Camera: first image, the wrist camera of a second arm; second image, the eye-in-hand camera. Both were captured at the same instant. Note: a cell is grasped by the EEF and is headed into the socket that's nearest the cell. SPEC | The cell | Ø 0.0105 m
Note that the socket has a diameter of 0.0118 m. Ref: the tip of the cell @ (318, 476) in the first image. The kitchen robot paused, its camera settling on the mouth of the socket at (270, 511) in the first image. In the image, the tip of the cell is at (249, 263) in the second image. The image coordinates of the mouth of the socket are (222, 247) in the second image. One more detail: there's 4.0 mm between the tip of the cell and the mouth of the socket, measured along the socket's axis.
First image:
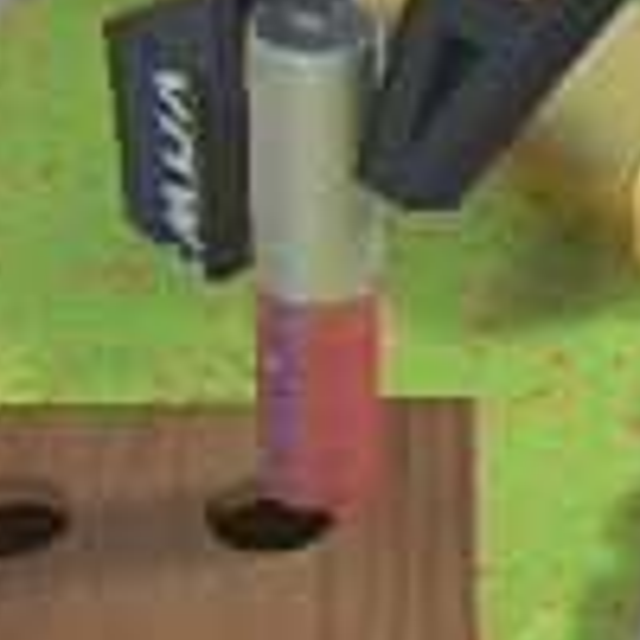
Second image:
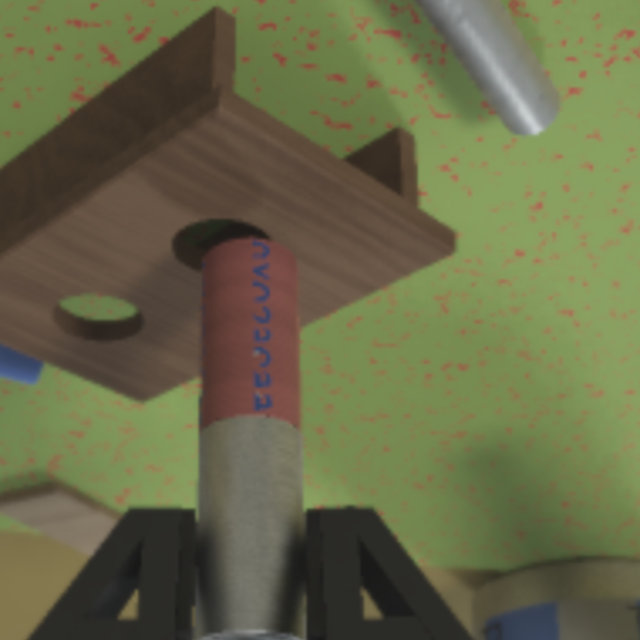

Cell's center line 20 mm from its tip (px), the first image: (316, 285)
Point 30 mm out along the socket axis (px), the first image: (246, 223)
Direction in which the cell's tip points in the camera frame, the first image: [-0.02, 0.79, 0.61]
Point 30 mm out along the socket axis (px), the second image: (212, 493)
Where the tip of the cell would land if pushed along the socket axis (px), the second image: (250, 232)
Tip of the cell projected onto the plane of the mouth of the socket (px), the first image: (320, 511)

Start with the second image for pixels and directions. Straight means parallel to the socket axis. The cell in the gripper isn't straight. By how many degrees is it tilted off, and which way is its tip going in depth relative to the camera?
2°, tip away from the camera

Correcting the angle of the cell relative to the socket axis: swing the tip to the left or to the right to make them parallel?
Right

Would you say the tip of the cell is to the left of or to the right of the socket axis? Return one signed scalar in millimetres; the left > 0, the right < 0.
-3

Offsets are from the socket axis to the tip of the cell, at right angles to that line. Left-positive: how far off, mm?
-3 mm

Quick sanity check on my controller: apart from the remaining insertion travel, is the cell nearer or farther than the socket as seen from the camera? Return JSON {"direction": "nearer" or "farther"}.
{"direction": "nearer"}

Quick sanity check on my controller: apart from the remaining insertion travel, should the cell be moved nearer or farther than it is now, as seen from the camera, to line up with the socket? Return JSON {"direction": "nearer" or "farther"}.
{"direction": "farther"}

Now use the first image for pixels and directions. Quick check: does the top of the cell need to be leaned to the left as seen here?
Yes.
